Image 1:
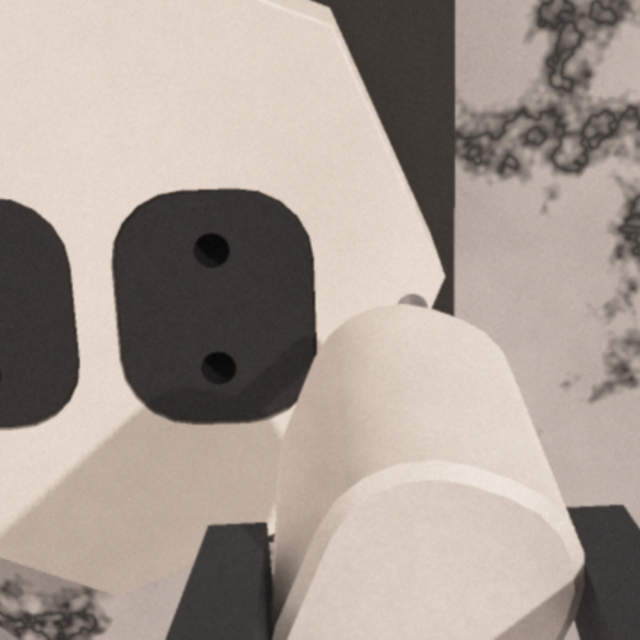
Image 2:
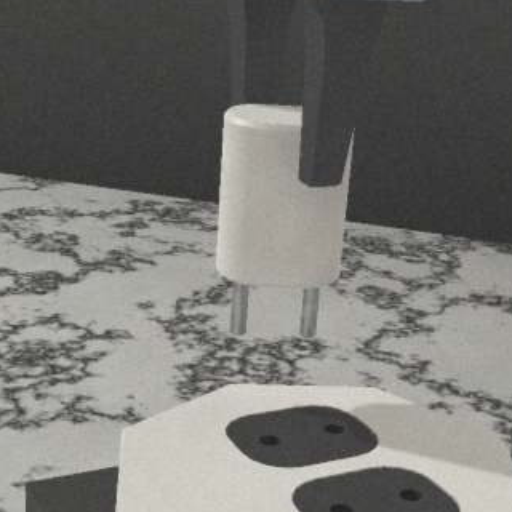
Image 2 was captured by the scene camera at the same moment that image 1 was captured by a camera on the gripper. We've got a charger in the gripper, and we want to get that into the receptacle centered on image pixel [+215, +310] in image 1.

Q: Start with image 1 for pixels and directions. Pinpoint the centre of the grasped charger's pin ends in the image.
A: [386, 368]
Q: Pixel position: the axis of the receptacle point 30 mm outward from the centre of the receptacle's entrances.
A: [198, 392]
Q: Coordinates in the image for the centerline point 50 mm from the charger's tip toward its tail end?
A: [416, 571]
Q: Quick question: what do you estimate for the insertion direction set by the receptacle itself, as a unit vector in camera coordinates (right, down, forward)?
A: [0.02, -0.30, 0.95]
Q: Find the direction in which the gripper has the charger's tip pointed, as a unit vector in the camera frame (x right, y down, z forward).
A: [0.03, -0.30, 0.95]
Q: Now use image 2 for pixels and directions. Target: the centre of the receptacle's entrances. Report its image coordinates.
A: [302, 434]
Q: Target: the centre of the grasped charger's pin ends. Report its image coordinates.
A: [272, 334]
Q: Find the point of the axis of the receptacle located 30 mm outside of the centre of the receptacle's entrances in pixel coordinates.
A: [311, 327]
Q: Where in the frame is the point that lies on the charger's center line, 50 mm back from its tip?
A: [286, 152]
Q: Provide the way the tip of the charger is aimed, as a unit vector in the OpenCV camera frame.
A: [-0.08, 0.91, 0.40]
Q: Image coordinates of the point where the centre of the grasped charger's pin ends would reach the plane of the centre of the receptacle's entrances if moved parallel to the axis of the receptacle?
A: [268, 394]
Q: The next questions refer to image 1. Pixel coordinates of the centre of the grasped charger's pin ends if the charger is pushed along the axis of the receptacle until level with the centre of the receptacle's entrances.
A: [378, 321]
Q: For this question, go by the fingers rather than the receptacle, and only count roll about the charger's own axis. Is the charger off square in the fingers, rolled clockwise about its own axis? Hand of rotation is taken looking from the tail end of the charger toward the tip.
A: Yes
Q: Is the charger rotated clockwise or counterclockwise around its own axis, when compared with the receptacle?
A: Clockwise
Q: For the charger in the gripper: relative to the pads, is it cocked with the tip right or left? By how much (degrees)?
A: Left, 1 degree
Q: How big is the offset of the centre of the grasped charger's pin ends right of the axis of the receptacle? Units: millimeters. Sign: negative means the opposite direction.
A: 25
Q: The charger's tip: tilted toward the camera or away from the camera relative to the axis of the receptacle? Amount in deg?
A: 0 degrees
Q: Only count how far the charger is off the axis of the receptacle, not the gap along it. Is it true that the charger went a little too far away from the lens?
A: Yes
